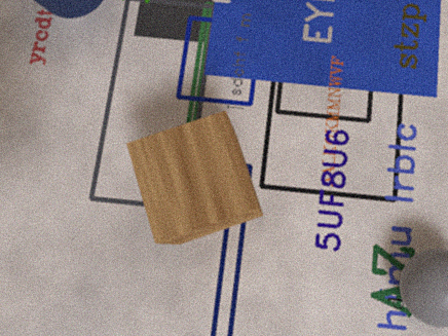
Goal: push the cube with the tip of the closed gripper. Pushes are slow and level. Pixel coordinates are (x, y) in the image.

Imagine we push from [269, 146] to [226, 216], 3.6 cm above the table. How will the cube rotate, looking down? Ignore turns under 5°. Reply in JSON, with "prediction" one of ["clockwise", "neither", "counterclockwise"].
{"prediction": "clockwise"}
